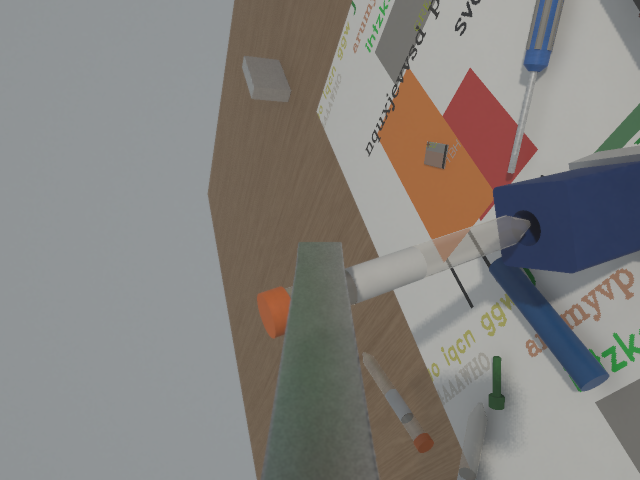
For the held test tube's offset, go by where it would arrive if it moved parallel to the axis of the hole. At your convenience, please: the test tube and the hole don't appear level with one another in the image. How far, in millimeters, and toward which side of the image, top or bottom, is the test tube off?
Toward the top, 1.5 mm
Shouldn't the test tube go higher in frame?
No
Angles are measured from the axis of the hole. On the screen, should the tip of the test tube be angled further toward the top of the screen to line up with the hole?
No
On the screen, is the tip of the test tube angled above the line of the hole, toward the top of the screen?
Yes
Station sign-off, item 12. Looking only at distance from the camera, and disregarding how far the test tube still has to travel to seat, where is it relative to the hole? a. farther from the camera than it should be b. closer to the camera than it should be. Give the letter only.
b
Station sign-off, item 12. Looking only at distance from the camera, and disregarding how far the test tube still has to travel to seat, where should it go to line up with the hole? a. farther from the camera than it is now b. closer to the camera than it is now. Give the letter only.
a
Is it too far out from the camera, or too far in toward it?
Too far in toward the camera, 3.1 mm.
